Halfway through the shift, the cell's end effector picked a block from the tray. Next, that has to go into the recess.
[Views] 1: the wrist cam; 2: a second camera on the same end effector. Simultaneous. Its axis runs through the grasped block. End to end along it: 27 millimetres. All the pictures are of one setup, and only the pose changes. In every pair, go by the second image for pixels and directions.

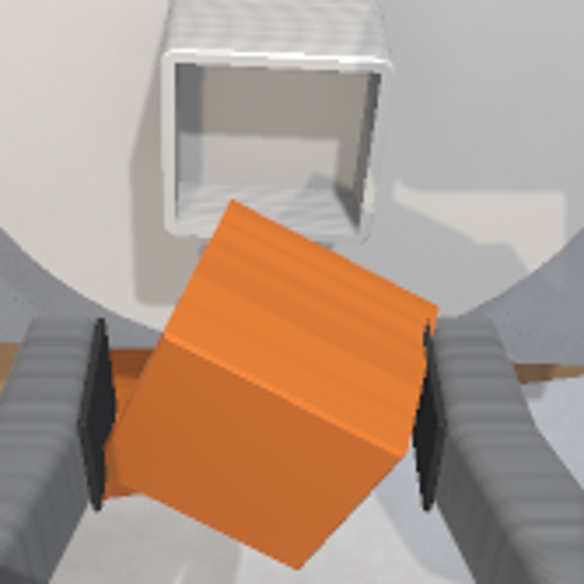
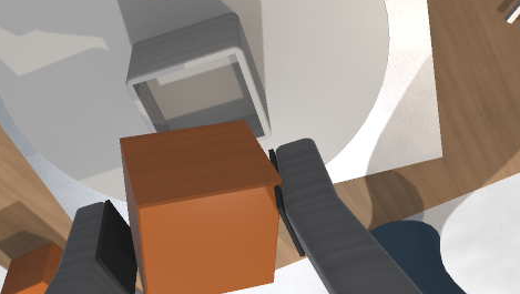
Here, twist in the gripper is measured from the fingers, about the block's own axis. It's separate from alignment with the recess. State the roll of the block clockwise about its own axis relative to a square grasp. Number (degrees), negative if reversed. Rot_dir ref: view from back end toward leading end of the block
+23

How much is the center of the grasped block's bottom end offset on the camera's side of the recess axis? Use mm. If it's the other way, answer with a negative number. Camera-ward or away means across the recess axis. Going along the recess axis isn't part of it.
+4

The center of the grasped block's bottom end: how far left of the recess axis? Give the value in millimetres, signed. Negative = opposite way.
+4

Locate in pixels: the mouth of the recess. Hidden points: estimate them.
[201, 111]

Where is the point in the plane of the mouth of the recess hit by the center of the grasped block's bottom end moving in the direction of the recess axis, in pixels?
[187, 100]

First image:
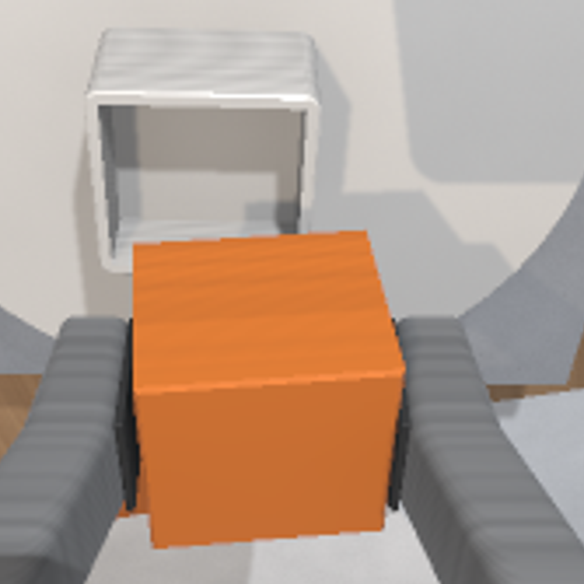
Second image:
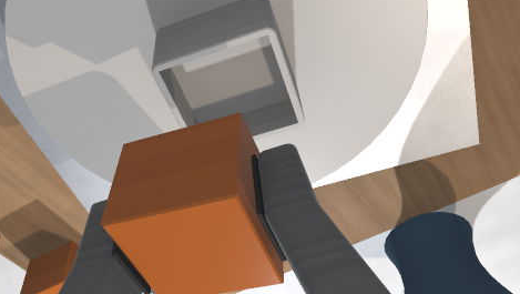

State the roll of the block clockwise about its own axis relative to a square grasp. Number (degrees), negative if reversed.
0

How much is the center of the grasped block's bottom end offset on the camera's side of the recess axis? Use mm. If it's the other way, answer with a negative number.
-2

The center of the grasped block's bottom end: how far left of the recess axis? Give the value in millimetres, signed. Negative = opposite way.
+8

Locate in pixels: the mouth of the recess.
[231, 98]

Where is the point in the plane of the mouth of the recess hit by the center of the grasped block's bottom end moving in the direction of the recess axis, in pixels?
[204, 104]

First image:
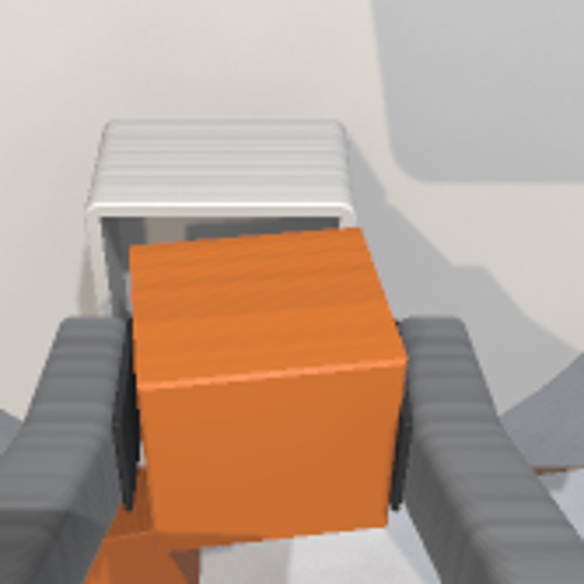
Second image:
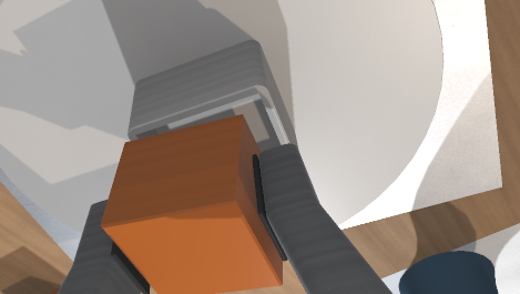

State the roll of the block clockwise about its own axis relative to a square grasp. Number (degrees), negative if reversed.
0

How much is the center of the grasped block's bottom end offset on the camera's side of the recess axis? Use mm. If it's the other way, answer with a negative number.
-1

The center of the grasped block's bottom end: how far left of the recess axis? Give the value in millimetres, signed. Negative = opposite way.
+4

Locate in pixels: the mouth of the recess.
[219, 160]

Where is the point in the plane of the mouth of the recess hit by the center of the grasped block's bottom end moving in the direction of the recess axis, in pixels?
[206, 163]

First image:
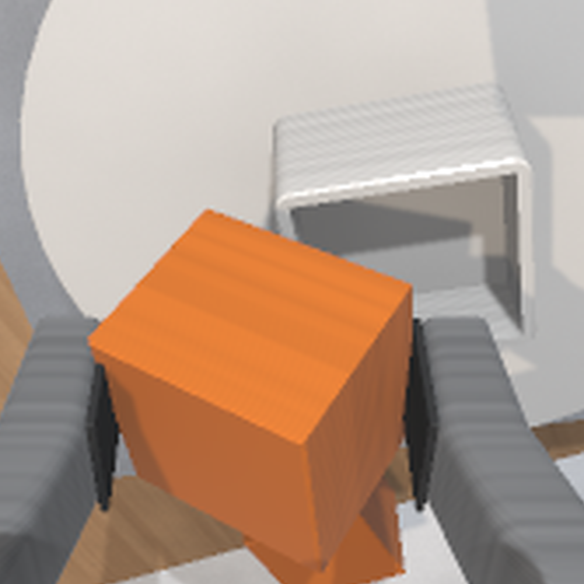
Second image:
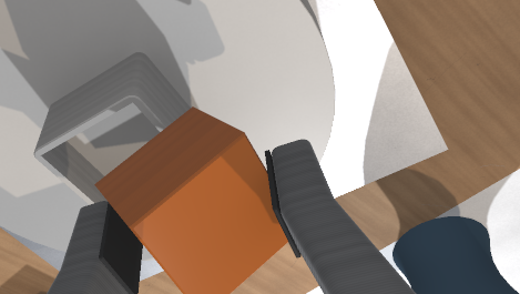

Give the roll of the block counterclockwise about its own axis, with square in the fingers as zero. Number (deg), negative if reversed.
+7

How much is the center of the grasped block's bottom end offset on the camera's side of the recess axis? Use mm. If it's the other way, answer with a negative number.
+6

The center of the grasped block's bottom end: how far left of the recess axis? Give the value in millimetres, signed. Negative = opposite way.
-15

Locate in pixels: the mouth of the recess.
[123, 167]

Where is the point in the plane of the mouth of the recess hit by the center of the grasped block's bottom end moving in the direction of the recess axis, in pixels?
[176, 157]

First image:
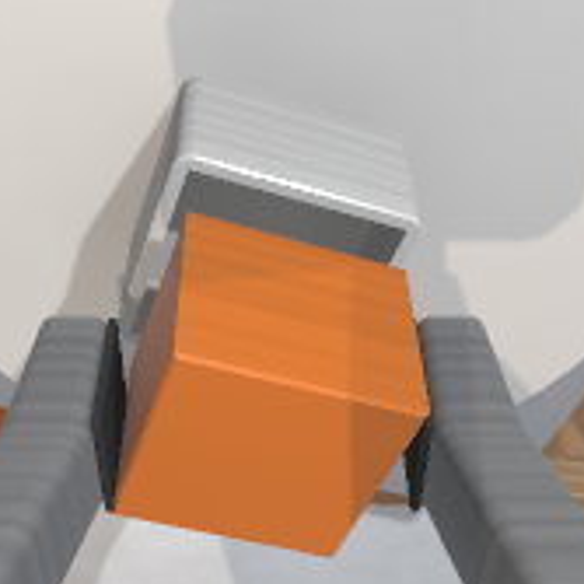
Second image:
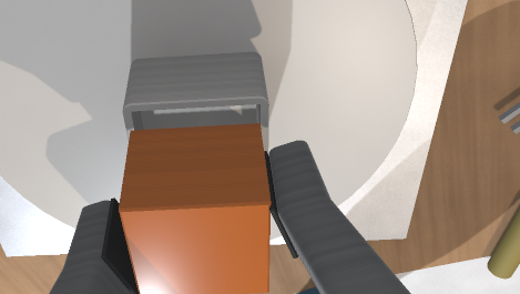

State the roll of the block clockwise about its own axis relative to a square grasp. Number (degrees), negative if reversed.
+19

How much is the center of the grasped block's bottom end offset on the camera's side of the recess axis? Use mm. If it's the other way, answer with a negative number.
+1

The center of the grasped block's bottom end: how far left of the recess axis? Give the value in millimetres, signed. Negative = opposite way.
0

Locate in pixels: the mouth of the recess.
[199, 156]

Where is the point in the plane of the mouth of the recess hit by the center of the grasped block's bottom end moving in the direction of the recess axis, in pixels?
[199, 154]

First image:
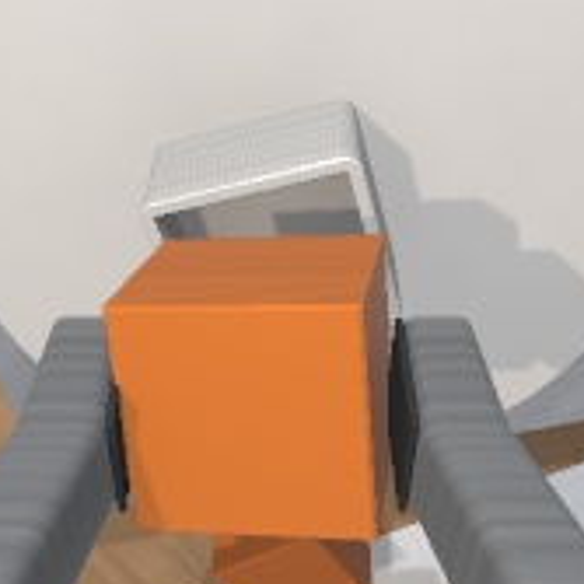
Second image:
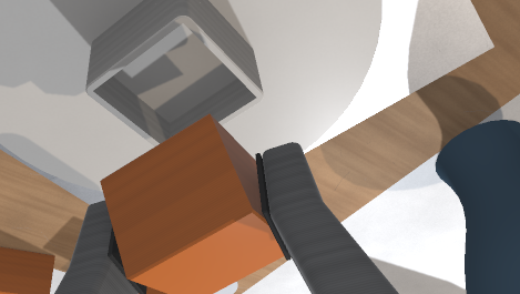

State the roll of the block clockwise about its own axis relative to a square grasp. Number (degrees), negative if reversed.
-5

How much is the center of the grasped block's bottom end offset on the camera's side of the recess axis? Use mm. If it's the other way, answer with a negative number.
-6

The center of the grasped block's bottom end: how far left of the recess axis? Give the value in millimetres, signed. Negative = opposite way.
-1

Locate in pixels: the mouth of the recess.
[176, 94]

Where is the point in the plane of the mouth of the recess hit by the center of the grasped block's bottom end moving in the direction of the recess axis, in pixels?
[180, 109]
